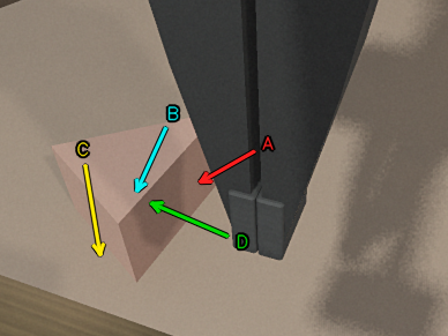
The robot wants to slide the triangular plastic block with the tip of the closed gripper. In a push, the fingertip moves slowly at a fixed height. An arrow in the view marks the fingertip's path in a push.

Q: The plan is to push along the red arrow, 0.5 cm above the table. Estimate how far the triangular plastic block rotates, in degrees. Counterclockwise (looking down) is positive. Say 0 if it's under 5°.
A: 0

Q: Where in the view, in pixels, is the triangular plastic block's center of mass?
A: [139, 189]
